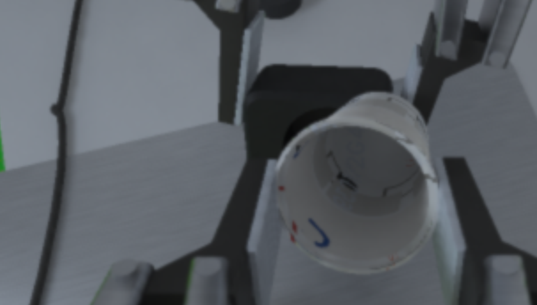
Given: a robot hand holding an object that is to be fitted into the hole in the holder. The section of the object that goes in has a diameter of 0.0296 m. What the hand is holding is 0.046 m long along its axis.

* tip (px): [379, 138]
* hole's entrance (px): [330, 151]
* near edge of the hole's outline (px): [335, 108]
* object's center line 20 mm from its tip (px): [370, 160]
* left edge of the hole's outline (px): [282, 144]
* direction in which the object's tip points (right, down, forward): [0.19, -0.31, 0.93]
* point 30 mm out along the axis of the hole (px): [318, 206]
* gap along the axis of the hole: 3.3 mm
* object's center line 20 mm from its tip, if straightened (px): [377, 173]
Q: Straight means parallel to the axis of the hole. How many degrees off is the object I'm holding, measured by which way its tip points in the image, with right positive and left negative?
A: 7°
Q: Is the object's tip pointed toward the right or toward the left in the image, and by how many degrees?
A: Toward the right, 7°
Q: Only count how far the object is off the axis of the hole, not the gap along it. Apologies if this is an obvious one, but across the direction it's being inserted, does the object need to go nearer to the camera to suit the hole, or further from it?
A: further
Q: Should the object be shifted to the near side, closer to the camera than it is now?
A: No
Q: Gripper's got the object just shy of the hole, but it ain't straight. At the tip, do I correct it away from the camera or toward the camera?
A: Toward
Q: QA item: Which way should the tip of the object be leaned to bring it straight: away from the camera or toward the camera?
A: The tip should be leaned 10° toward the camera.
